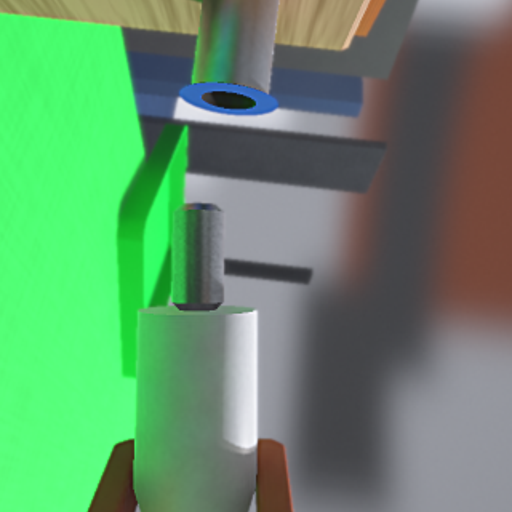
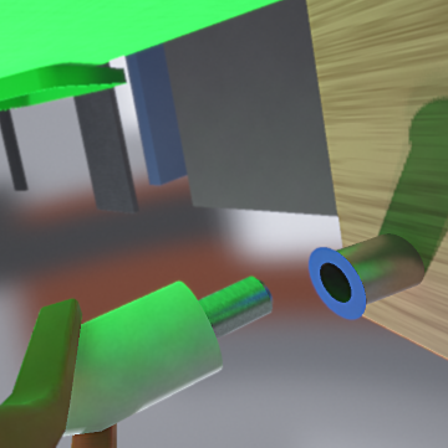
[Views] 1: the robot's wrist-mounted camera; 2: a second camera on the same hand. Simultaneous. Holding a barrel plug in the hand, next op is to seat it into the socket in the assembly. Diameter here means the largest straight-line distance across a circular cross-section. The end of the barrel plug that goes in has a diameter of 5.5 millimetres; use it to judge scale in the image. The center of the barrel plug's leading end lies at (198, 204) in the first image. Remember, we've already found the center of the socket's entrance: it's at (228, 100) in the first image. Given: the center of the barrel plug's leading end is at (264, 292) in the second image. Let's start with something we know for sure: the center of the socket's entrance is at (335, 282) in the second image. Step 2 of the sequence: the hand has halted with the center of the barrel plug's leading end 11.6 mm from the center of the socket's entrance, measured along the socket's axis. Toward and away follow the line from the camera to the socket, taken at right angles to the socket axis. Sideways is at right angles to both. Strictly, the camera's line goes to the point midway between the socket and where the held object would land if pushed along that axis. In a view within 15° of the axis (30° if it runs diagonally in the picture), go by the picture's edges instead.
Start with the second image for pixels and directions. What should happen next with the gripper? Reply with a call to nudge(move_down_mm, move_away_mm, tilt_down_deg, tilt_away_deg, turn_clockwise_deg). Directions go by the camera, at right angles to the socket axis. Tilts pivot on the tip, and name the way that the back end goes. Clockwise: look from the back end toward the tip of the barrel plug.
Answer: nudge(1.9, 0.4, -5, -4, 0)

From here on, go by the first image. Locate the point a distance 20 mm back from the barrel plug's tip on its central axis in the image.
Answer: (196, 399)

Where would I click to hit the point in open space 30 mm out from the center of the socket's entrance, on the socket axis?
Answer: (193, 385)

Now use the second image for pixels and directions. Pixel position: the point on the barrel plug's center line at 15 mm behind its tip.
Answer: (171, 336)

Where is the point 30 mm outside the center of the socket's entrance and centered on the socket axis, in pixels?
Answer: (149, 348)

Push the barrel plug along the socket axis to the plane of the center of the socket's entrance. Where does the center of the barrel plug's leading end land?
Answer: (330, 269)

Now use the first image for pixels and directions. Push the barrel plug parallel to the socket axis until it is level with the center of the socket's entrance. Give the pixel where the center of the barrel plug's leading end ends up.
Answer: (212, 100)
